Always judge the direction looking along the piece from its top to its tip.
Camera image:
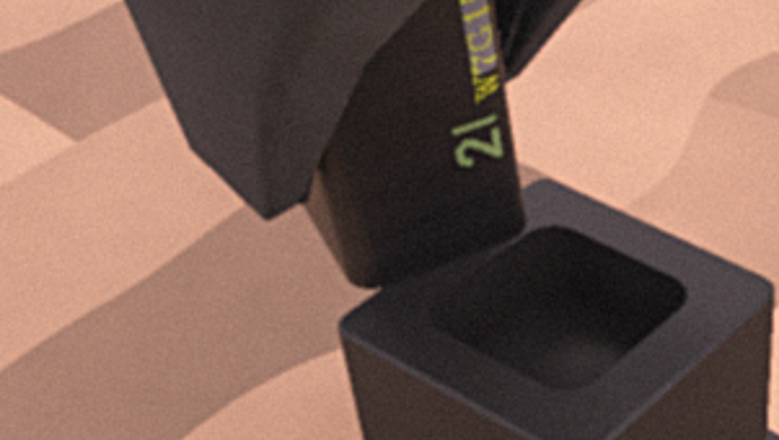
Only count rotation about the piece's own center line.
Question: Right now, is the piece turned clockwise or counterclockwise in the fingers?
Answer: Clockwise

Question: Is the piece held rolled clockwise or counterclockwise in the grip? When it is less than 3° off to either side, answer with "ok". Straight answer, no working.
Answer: Clockwise
